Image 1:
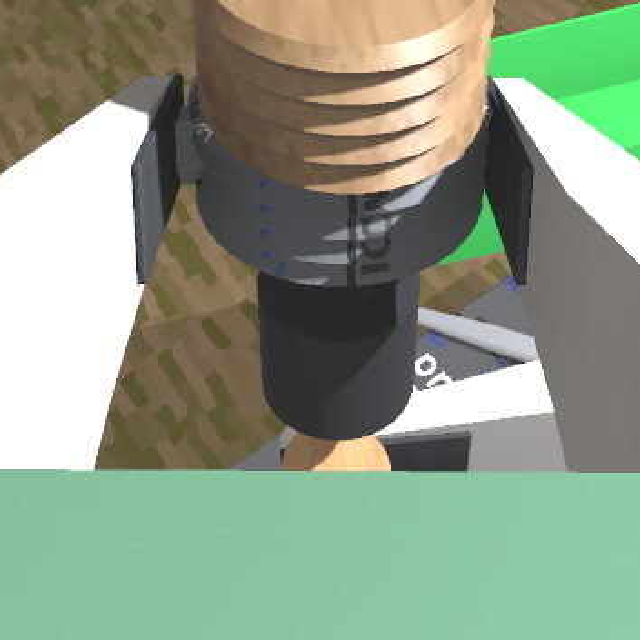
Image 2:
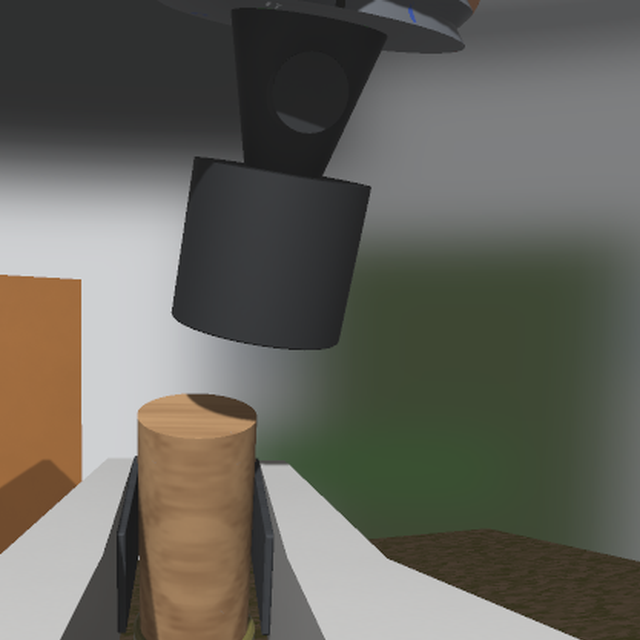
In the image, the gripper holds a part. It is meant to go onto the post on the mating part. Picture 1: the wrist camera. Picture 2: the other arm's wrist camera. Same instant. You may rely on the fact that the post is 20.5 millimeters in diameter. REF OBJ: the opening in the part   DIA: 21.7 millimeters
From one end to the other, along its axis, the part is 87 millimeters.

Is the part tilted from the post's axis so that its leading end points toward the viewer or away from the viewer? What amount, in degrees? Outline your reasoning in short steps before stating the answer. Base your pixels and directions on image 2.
If it were straight, the part would be seen about 73° from end-on
It's seen about 79° from end-on
Its back end leans 79 - 73 = 6° away from the viewer, so its leading end points toward the viewer
So: 6 degrees toward

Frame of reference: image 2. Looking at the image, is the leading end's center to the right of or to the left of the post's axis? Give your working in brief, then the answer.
Leading end at [254, 327], post at [197, 414]
Gap along the axis ≈ 15.4 mm
Pushed straight on, it lands at [251, 414]
Its miss has a component of 54.1 px to the right
Scale that way ≈ 5.84 px/mm
Offset = 54.1 / 5.84 = 9.3 mm
So: Right

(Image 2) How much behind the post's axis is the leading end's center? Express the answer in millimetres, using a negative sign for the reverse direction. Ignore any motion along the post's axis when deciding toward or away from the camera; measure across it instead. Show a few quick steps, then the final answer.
Image 2: leading end at [254, 327], post at [197, 414]
Image 1: leading end at [337, 379], post at [336, 468]
Let g be the gap along the axis, d the offset away from image 2's camera, and s the offset to the right in image 2
s ≈ 9.3 mm
In image 2 it looks 14.5 mm out along the axis: 0.93 g + 0.37 d - 0.01 s = 14.5
In image 1 it looks -3.0 mm across the axis (right is positive): -0.97 d - 0.23 s = -3.0
Solving: g = 15.3 mm, d = 0.9 mm
So: 0.9

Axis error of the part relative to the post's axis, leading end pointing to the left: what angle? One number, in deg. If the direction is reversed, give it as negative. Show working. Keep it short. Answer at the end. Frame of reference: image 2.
Leading end at [254, 327]
30 mm back along its center line: [289, 136]
If it were straight, that would be at [262, 134]
The difference has a component of 26.9 px to the right
At about 6.58 px/mm, that's 26.9 / 6.58 = 4.1 mm
Its back end leans asin(4.1 / 30) = 8° that way, so its leading end points to the left
So: 8
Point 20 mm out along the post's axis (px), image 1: [348, 410]
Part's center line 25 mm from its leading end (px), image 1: [338, 280]
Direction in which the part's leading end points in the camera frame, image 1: [0.00, 0.83, 0.56]
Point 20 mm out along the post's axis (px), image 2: [198, 299]
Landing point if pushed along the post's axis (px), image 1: [329, 424]
